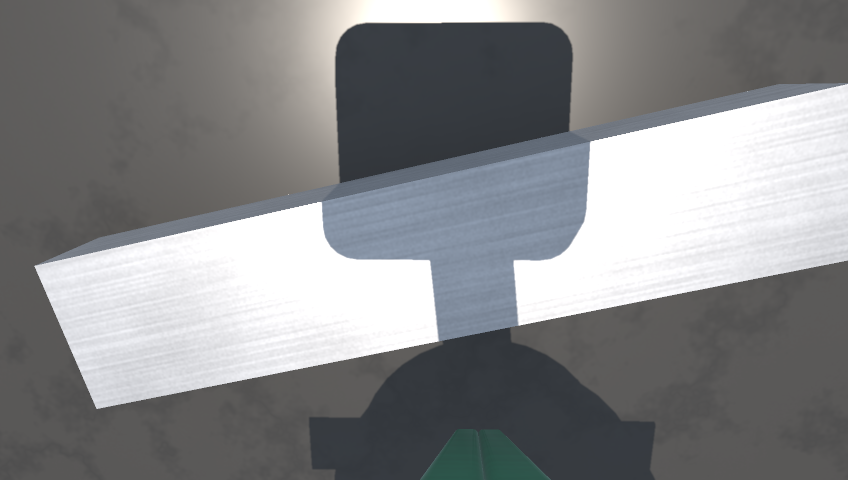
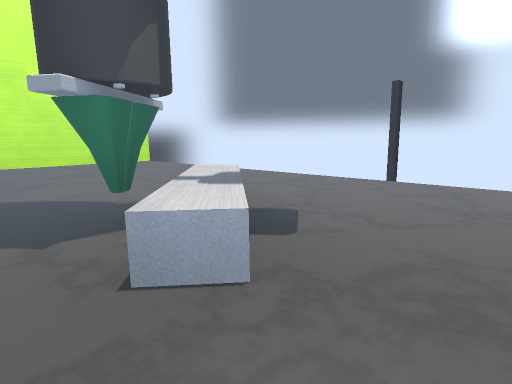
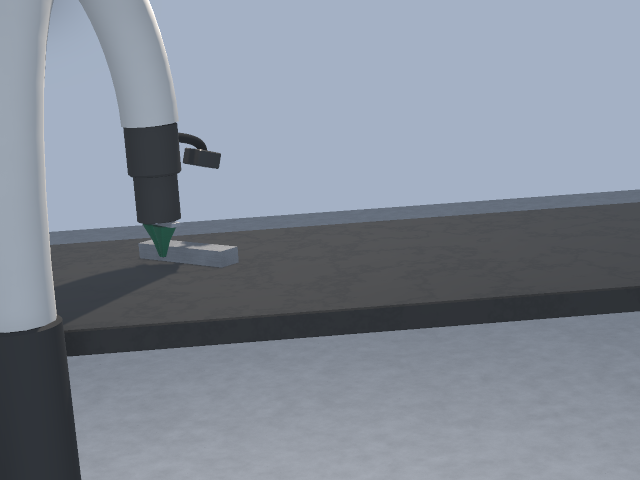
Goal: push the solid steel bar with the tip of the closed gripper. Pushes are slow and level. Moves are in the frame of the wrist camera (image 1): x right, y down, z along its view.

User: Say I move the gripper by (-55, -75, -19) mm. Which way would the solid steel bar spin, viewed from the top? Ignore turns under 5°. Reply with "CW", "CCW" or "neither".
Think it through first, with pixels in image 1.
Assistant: The push goes from (477, 437) to (220, 107).
In image 1, it goes mostly up.
The center of mass is at (436, 246). Projected to the push's height, it's at (436, 251).
The push's line passes left of the center of mass.
Pushing up, left of the center of mass, turns it clockwise.
Answer: CW

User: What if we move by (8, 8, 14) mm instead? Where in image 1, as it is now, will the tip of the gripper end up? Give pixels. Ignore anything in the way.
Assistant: (503, 450)

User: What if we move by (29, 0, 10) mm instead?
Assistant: (587, 423)

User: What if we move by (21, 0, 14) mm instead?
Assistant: (551, 419)
